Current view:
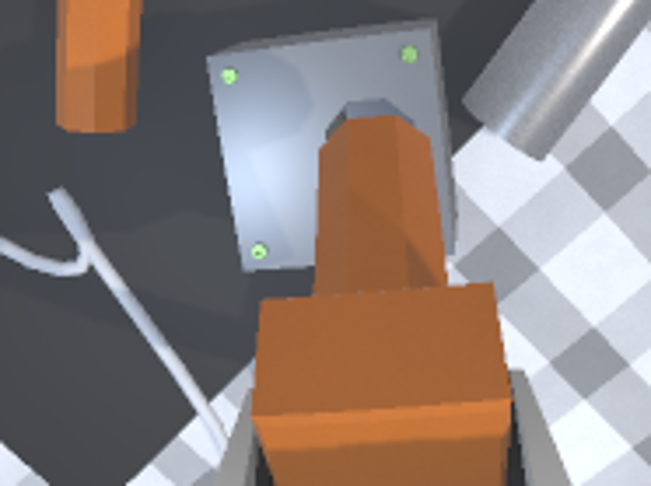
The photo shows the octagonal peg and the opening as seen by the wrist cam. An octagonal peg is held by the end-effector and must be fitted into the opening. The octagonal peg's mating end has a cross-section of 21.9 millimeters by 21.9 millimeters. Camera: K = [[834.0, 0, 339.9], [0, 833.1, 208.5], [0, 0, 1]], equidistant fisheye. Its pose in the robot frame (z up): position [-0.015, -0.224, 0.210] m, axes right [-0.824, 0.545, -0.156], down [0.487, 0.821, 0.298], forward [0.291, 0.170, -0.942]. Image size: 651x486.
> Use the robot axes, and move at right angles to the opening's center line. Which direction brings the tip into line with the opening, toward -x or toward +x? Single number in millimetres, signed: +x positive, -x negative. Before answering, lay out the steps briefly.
Move to the right ≈ -5.5 mm, along [-0.83, 0.55, 0.00]
Move toward the bottom of the picture ≈ 5.7 mm, along [0.55, 0.83, 0.00]
x: -5.5 × -0.83 + 5.7 × 0.55 = 7.7 mm
So: 7.7
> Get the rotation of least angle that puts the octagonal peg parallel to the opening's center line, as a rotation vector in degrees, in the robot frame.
[25, -7, 0]
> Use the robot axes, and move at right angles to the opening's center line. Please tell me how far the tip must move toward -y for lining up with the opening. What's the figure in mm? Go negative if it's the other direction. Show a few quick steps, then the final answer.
Move to the right ≈ -5.5 mm, along [-0.83, 0.55, 0.00]
Move toward the bottom of the picture ≈ 5.7 mm, along [0.55, 0.83, 0.00]
y: -5.5 × 0.55 + 5.7 × 0.83 = 1.7 mm
So: -1.7
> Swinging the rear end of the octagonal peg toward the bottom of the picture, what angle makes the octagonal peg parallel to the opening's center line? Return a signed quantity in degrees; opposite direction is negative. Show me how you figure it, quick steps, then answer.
Tip at (376, 161)
50 mm back along its center line: (385, 361)
If it were straight, that would be at (336, 246)
The difference has a component of 125.5 px toward the bottom of the picture
At about 6.11 px/mm, that's 125.5 / 6.11 = 20.5 mm
Its rear end leans asin(20.5 / 50) = 24° that way, so its tip points toward the top of the picture
So: -24
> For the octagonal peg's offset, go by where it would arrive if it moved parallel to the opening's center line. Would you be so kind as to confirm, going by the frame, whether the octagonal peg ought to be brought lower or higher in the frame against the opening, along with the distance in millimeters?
Lower, 5.7 mm
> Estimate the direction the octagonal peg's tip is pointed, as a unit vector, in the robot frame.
[-0.11, -0.42, -0.90]
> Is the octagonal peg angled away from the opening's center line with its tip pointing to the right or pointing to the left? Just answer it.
Left
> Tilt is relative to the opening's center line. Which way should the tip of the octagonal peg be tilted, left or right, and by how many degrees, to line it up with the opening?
Right, 8 degrees
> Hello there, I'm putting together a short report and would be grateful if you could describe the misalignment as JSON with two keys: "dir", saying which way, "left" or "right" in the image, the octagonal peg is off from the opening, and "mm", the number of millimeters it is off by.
{"dir": "right", "mm": 5.5}
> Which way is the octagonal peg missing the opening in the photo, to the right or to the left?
It's missing it to the right.
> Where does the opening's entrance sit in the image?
(371, 144)
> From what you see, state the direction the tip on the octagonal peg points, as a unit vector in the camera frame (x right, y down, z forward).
[0.00, -0.67, 0.74]
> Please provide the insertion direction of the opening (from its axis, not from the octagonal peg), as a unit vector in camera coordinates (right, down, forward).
[0.16, -0.30, 0.94]
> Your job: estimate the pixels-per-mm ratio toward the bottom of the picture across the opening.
4.0
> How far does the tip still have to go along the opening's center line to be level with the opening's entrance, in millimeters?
Unclear when looking along the axis: roughly 26 to 47 mm. A look from the side would settle it.
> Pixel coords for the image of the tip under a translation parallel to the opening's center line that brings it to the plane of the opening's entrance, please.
(394, 122)
